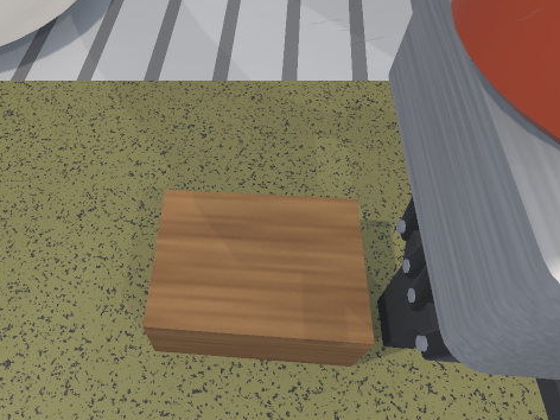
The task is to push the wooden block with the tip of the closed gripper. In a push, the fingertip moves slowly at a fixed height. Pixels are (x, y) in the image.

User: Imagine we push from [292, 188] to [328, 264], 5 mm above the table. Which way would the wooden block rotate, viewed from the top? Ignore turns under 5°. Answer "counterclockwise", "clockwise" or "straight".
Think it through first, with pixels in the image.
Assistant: In the image, it goes mostly down.
The center of mass is at [255, 275]. Projected to the push's height, it's at [253, 285].
The push's line passes right of the center of mass.
Pushing down, right of the center of mass, turns it clockwise.
Answer: clockwise
